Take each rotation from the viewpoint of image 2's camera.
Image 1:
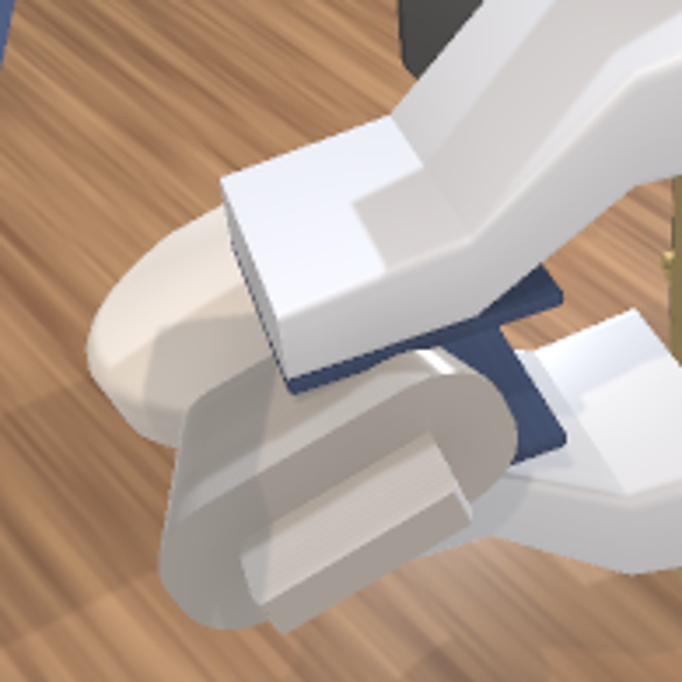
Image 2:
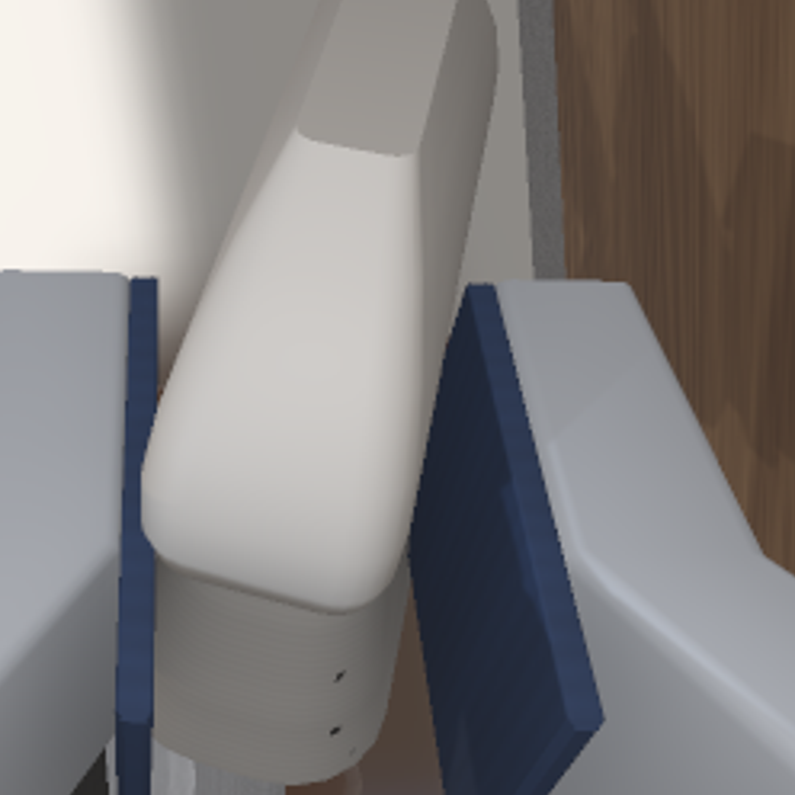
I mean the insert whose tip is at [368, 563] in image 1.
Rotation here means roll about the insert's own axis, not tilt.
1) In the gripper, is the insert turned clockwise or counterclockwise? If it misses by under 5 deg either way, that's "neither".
Clockwise
